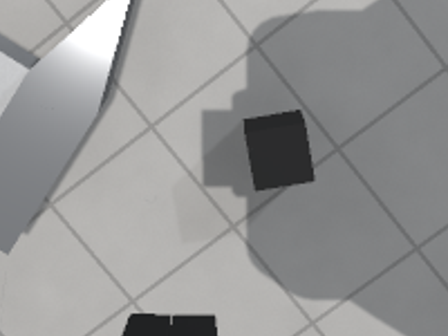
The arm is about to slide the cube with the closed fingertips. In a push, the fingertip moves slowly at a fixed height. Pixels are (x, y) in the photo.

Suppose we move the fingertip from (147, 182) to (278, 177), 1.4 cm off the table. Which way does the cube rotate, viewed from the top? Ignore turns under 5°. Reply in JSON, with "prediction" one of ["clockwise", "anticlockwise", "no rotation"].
{"prediction": "anticlockwise"}
